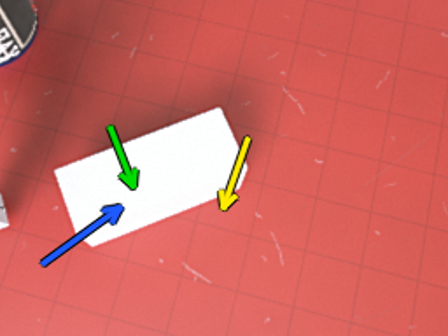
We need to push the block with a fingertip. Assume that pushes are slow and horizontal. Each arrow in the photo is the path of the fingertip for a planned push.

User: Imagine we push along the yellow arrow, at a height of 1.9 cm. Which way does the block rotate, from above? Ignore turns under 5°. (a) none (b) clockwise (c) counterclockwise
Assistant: b
